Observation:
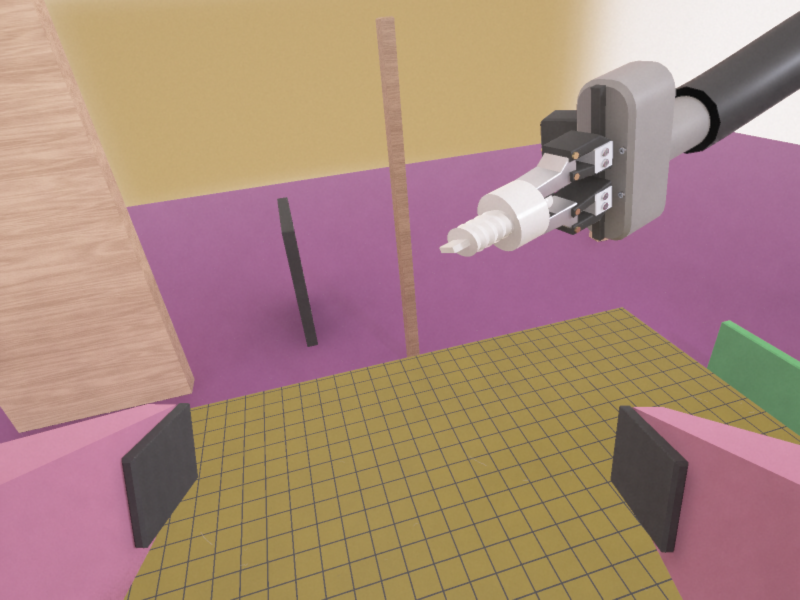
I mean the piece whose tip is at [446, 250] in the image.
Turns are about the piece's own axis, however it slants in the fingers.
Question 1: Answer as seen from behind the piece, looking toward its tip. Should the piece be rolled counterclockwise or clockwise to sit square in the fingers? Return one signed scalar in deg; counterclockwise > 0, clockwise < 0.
22
